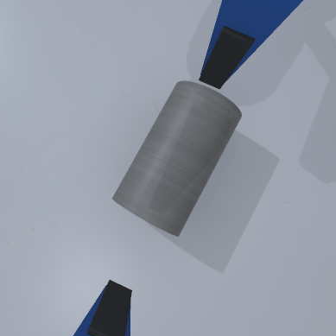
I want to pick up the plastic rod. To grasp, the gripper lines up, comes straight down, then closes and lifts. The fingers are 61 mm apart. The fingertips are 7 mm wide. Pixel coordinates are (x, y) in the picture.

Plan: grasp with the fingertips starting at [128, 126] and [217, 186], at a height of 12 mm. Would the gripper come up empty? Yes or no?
No
